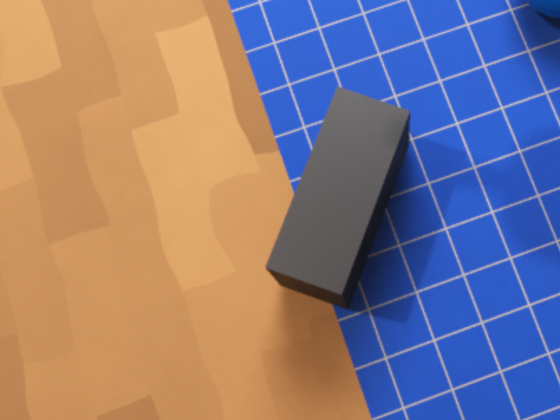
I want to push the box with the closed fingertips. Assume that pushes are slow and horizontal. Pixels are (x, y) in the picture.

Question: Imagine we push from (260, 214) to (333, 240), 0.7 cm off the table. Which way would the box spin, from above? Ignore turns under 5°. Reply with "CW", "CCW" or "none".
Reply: CCW

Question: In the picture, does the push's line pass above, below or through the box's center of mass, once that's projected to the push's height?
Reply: Below it

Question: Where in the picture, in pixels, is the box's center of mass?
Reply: (342, 201)

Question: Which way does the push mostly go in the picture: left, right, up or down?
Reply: right
